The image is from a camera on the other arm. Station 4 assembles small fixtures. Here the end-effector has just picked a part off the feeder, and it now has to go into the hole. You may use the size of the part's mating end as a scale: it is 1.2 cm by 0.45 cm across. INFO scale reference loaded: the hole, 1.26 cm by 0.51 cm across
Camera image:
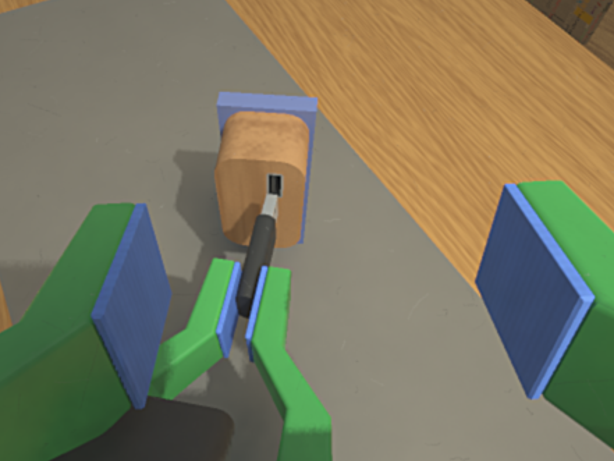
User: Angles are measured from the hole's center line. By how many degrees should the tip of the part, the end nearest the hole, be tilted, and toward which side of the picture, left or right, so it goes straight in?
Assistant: 5° to the left

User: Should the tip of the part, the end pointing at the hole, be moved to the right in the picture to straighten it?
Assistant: No

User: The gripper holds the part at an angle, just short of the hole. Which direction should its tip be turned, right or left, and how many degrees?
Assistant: Left, 5 degrees
